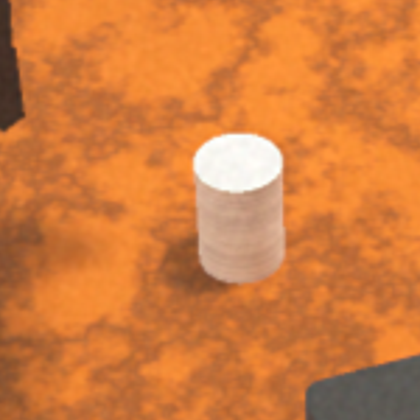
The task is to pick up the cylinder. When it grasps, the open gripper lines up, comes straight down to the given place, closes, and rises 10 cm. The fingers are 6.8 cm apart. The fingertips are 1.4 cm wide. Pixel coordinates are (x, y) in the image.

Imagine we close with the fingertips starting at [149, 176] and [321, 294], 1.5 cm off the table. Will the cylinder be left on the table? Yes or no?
No
